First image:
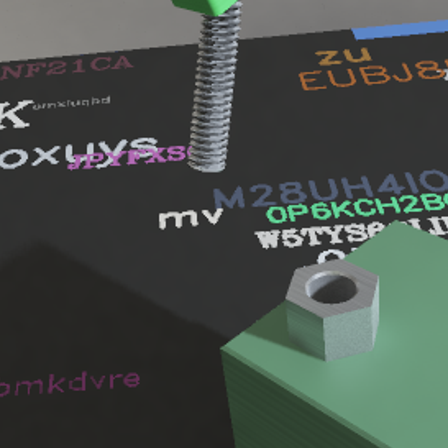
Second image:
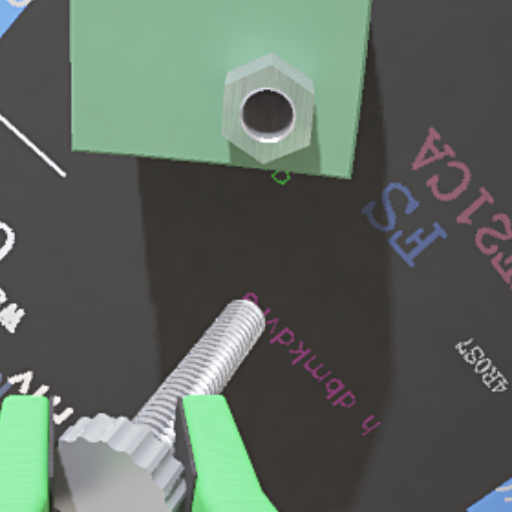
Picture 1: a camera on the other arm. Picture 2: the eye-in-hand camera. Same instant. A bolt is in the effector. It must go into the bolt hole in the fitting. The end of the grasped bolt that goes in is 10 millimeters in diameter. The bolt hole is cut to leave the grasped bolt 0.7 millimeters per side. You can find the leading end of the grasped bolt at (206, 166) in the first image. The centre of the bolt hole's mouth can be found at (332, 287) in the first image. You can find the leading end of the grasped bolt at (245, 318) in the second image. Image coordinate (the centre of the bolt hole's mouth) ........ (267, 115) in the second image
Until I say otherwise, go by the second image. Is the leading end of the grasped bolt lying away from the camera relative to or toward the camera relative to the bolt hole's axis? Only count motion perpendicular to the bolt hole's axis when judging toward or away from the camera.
Away
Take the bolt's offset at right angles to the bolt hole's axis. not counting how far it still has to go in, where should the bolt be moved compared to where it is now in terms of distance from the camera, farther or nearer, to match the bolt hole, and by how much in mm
nearer, 40.6 mm
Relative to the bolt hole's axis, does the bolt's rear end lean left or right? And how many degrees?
16.8 deg left
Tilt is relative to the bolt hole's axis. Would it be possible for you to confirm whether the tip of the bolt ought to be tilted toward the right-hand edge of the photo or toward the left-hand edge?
It ought to be tilted toward the left-hand edge.
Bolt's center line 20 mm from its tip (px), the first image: (213, 90)
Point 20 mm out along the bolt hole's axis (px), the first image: (328, 217)
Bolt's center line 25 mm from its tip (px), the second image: (201, 376)
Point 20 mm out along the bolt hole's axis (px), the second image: (265, 143)
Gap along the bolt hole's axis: 19.7 mm
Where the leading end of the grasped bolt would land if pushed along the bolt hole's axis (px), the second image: (249, 276)
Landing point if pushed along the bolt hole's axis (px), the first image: (215, 229)
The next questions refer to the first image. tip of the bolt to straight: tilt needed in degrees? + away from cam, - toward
+11.6°
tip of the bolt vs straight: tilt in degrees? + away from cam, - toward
-11.6°
